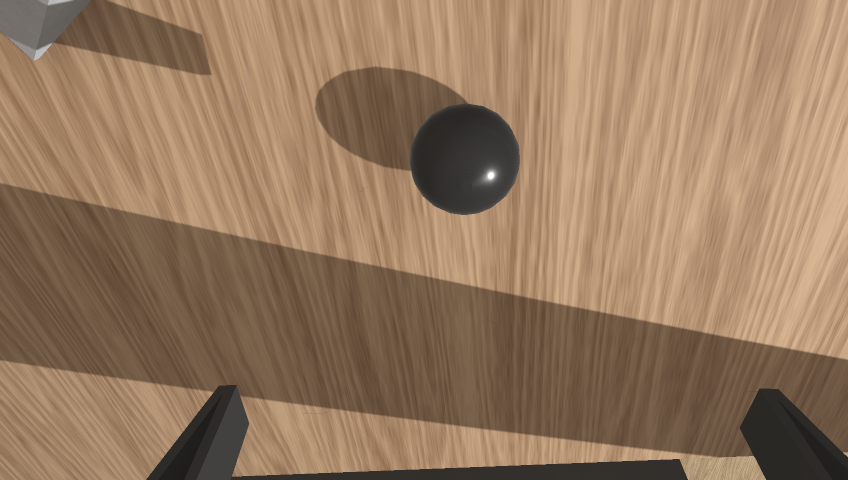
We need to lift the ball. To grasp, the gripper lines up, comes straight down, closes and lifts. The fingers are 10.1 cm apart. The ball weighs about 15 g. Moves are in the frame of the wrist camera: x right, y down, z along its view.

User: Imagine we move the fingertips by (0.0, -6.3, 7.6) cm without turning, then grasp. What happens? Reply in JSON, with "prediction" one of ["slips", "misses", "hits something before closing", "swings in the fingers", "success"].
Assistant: {"prediction": "success"}

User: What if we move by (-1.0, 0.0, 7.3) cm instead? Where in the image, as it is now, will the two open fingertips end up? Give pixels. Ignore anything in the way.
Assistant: (286, 338) and (585, 339)

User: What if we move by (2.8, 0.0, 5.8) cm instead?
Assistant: (397, 347) and (725, 348)
